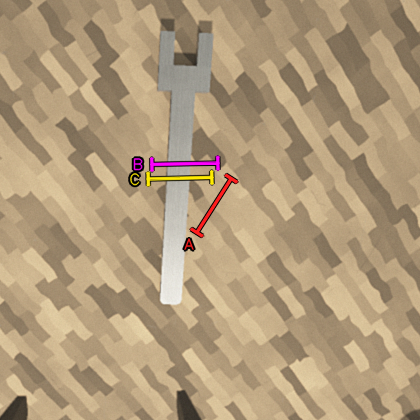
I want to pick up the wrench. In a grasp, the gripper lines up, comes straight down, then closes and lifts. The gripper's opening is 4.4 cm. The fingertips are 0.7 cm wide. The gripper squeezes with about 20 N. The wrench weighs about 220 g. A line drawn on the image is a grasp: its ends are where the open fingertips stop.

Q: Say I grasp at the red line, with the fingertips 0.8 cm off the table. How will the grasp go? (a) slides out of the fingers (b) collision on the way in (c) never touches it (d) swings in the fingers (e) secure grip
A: c
